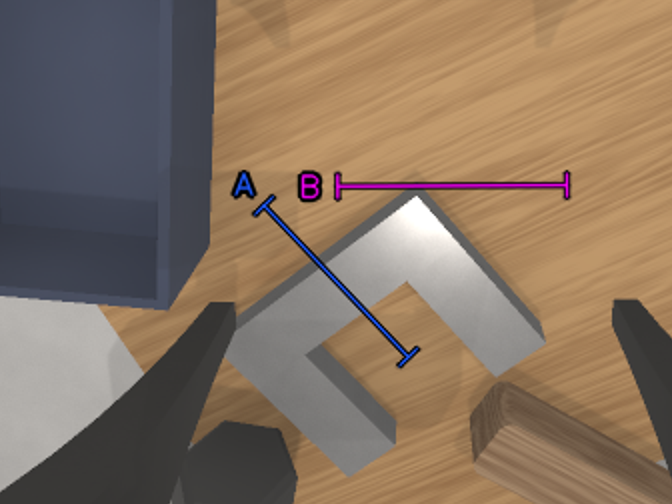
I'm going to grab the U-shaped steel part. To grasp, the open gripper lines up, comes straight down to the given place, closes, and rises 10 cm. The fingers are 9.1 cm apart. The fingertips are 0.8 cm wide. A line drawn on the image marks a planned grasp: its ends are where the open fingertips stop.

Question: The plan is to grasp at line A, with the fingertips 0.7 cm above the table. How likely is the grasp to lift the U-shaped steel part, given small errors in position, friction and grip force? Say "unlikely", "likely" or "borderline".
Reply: likely
